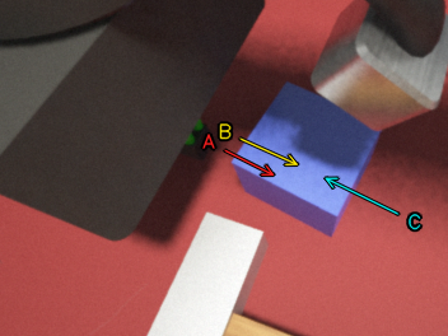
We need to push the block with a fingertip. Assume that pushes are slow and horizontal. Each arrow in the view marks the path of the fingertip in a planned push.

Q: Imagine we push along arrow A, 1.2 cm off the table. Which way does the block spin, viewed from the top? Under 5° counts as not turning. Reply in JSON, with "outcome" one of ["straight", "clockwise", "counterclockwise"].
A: {"outcome": "counterclockwise"}
